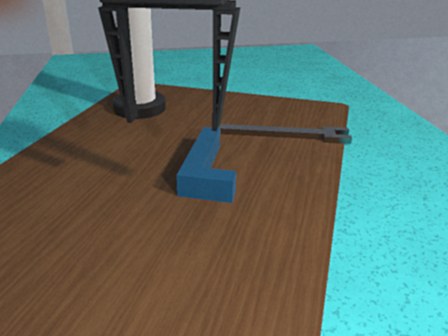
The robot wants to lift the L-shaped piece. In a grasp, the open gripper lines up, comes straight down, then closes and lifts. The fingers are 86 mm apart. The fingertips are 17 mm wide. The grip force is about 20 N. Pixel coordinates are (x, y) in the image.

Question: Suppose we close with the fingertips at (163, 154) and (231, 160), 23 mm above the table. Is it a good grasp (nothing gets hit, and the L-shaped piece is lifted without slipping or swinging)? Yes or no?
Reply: Yes
